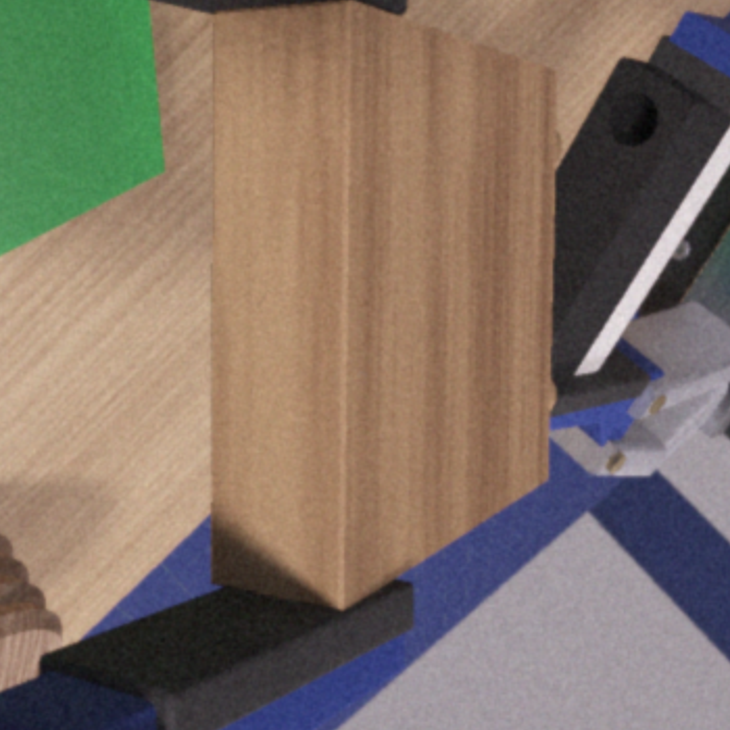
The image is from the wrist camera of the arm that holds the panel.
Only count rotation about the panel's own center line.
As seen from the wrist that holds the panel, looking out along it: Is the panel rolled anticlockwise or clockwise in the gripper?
clockwise

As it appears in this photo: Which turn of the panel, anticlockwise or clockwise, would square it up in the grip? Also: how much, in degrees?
anticlockwise, 2°
